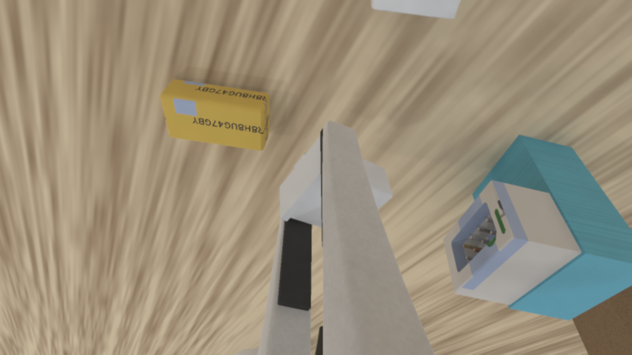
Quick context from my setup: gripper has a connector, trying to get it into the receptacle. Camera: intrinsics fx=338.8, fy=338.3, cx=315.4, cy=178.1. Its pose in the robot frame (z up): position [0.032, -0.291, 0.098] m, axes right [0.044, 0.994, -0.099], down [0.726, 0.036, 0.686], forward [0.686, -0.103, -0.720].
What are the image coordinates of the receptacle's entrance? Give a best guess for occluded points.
[471, 238]
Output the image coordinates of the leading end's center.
[365, 202]
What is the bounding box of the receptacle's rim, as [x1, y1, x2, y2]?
[450, 200, 497, 273]
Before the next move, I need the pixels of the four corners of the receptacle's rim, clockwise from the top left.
[485, 200], [497, 233], [457, 273], [450, 242]
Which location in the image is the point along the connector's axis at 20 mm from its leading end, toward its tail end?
[304, 179]
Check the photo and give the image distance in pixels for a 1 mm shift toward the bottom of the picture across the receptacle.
3.6
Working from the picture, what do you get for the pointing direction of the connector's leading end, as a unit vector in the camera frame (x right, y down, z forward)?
[0.84, 0.33, 0.44]
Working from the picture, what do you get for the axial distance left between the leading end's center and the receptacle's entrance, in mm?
31.2 mm
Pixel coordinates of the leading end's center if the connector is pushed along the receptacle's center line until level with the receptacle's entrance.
[470, 225]
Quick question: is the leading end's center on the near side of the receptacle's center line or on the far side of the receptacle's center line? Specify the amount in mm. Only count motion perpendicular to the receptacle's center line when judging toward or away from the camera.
Far side, 1.6 mm
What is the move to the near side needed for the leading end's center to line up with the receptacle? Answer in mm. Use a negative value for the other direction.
1.6
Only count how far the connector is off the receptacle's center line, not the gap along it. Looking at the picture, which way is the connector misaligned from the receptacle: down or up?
Up
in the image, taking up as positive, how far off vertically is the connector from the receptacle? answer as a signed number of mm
+3.5 mm
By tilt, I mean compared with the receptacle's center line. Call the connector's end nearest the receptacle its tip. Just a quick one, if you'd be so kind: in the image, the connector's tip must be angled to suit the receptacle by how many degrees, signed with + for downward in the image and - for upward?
-7°
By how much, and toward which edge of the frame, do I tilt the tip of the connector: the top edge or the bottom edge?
7° toward the top edge
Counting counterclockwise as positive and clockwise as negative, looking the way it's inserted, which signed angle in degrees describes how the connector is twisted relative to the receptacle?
2°
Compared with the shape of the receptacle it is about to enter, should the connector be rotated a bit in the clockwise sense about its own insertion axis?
Yes
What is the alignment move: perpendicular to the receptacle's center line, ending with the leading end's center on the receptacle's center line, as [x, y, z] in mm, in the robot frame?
[1.2, -0.3, 3.6]
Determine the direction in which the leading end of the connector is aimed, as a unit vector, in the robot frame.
[0.58, 0.80, -0.18]
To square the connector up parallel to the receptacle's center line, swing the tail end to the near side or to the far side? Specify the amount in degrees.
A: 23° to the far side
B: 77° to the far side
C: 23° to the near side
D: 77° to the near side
A
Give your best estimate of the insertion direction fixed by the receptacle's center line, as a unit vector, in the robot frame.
[0.25, 0.97, 0.00]
